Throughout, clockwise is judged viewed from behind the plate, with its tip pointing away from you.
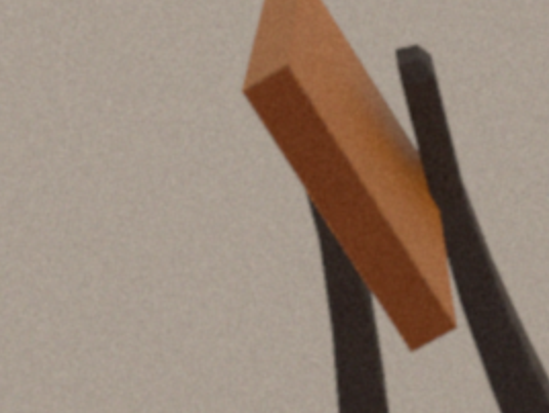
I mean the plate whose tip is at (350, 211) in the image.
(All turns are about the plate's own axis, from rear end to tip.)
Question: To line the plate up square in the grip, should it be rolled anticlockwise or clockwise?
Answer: anticlockwise

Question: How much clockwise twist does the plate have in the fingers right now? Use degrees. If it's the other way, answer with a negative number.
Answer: 17
